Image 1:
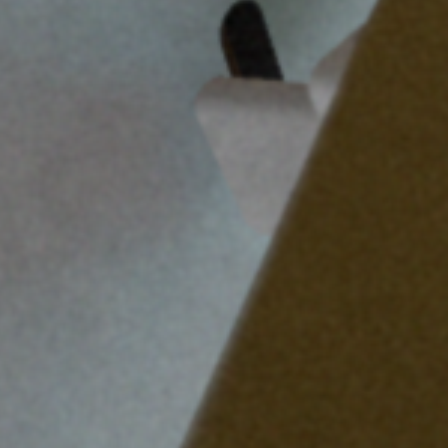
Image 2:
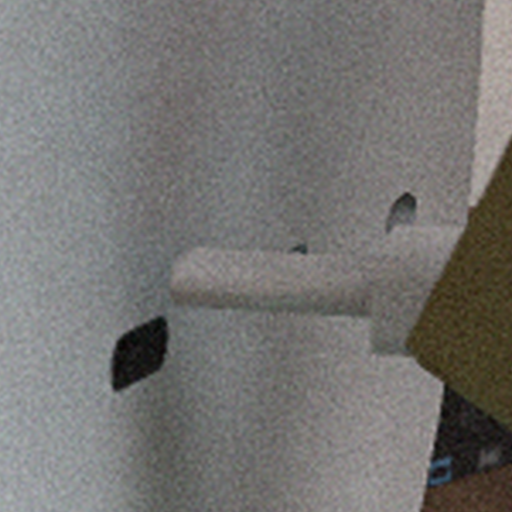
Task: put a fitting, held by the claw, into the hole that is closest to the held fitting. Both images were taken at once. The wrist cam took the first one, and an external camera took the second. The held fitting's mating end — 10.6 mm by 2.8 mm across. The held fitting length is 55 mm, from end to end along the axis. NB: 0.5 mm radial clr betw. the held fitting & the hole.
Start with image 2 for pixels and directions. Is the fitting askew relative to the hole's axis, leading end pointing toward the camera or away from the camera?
Toward

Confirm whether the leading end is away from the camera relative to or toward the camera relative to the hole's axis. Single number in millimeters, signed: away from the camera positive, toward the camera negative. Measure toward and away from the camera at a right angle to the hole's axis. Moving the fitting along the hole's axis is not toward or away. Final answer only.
-2

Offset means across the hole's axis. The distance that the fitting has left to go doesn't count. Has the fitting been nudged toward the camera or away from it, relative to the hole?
Toward it

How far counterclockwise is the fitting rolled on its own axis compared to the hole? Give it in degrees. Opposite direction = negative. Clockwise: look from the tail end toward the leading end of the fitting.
-1
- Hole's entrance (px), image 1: (259, 81)
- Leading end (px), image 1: (236, 155)
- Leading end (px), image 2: (182, 276)
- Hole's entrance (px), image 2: (140, 353)
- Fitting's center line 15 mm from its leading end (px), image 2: (409, 289)
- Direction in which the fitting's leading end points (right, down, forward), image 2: [-0.97, -0.03, 0.25]
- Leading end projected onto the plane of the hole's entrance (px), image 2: (141, 271)
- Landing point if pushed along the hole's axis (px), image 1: (200, 146)
